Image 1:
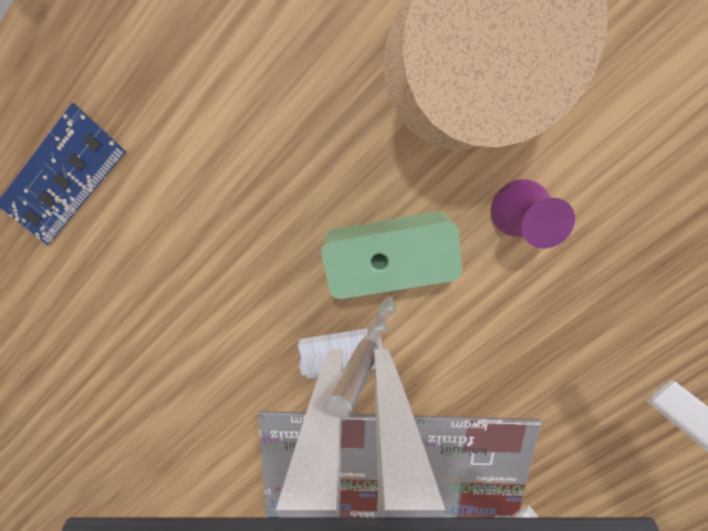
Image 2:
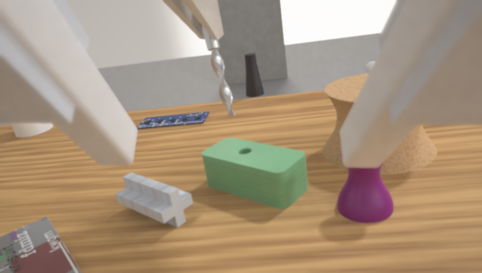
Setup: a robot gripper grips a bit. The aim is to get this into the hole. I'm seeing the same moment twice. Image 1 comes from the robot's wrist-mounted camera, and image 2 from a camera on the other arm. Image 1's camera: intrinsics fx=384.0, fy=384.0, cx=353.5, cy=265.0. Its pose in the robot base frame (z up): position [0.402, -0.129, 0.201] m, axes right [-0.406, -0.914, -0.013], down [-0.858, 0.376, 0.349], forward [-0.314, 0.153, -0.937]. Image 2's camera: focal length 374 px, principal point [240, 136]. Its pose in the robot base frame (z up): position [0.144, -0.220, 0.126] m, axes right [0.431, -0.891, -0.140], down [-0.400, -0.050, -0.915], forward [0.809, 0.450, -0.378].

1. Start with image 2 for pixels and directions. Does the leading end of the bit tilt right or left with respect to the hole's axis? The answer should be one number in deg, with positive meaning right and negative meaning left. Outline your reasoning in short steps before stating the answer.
Leading end at [231, 116]
30 mm back along its center line: [218, 67]
If it were straight, that would be at [223, 67]
The difference has a component of 5.2 px left
At about 1.72 px/mm, that's 5.2 / 1.72 = 3.0 mm
Its rear end leans asin(3.0 / 30) = 6° that way, so its leading end points right
=> 6
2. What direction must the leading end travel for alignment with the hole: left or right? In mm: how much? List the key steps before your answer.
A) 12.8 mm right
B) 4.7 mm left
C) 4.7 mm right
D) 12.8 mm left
Leading end at [231, 116], hole at [244, 150]
Gap along the axis ≈ 27.8 mm
Pushed straight in, it lands at [237, 157]
Its miss has a component of 7.4 px left
Scale that way ≈ 1.56 px/mm
Offset = 7.4 / 1.56 = 4.7 mm
=> C
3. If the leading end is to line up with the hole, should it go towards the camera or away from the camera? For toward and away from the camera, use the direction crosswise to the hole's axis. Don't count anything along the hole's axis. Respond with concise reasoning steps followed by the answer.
Image 2: leading end at [231, 116], hole at [244, 150]
Image 1: leading end at [391, 303], hole at [379, 262]
Let g be the gap along the axis, d the offset away from image 2's camera, and s the offset to the right in image 2
s ≈ -4.8 mm
In image 2 it looks 21.8 mm out along the axis: 0.91 g + 0.41 d = 21.8
In image 1 it looks 18.3 mm out along the axis: 0.35 g - 0.67 d - 0.66 s = 18.3
Solving: g = 27.6 mm, d = -8.2 mm
=> away
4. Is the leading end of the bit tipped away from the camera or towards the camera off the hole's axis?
towards
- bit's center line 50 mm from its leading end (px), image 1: [361, 362]
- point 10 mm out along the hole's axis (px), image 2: [242, 136]
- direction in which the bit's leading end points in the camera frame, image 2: [0.25, 0.96, 0.13]
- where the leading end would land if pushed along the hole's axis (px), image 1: [386, 278]
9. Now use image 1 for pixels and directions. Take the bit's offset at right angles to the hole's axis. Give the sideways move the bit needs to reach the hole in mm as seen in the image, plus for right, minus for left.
-2.3 mm
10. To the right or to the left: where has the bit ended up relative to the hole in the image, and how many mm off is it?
To the right, 2.3 mm
